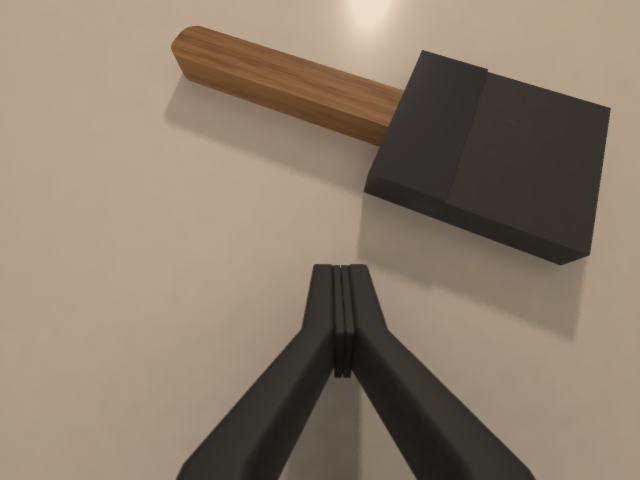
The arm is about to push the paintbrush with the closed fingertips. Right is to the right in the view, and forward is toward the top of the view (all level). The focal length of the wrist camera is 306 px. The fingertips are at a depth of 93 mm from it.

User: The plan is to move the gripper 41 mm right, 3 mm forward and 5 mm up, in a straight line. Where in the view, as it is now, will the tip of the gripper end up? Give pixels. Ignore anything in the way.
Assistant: (482, 273)

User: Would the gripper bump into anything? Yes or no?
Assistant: No

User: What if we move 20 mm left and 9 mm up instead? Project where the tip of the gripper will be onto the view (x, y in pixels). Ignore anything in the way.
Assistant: (267, 278)

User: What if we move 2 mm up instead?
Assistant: (339, 283)
